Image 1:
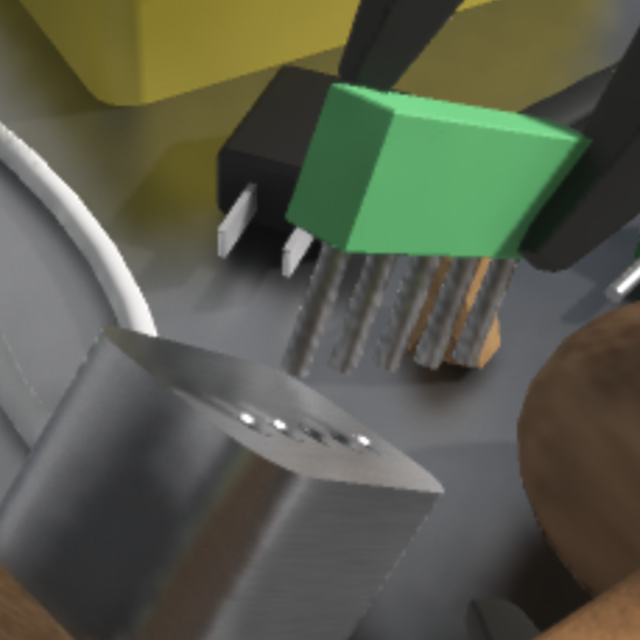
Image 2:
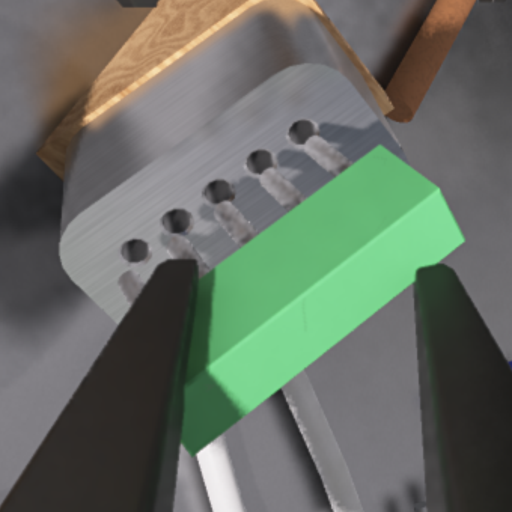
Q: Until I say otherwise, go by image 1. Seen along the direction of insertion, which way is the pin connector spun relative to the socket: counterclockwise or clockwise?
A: It's spun clockwise.
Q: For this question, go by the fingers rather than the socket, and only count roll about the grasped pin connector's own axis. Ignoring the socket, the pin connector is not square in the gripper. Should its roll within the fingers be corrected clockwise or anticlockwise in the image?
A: Clockwise
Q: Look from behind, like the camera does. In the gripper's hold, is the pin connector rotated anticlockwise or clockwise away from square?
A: It's rotated anticlockwise by 29 degrees.
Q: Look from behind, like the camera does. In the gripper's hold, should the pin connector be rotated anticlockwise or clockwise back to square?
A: It should be rotated clockwise by 29 degrees.
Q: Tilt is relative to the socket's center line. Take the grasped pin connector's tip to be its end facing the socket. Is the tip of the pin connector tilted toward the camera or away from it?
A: away
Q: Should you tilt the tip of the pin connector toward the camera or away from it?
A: toward
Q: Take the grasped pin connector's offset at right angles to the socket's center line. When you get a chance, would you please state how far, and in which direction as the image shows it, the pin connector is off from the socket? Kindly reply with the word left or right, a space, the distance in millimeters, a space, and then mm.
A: right 2.5 mm
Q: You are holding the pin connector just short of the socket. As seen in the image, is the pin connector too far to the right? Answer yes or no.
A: Yes
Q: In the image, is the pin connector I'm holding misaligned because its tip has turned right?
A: Yes
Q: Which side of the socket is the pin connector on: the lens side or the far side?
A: the lens side
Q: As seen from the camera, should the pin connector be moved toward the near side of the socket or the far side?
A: far
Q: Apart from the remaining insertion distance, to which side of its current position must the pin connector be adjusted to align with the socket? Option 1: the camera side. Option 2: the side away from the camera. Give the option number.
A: 2
